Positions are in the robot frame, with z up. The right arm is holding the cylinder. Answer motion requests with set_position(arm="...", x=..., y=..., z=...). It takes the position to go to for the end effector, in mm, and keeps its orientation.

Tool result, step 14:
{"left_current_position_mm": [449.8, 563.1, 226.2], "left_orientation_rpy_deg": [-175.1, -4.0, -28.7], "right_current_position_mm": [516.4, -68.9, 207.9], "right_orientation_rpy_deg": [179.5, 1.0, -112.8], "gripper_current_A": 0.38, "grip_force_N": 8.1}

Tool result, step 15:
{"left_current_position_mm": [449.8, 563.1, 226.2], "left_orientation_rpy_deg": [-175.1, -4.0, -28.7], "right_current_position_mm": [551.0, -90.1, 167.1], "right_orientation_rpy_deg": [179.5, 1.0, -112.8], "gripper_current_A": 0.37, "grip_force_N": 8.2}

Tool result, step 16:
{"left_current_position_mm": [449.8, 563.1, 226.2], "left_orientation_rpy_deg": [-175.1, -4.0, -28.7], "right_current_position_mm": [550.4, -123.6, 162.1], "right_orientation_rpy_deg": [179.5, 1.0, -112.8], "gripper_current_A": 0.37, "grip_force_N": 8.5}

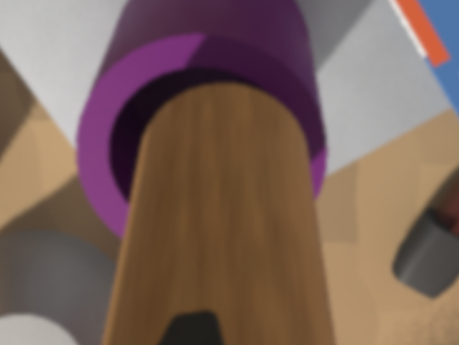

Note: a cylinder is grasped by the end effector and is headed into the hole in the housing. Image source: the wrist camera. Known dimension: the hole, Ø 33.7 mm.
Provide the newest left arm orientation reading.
[-175.1, -4.0, -28.7]
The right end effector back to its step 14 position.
set_position(arm="right", x=516.4, y=-68.9, z=207.9)
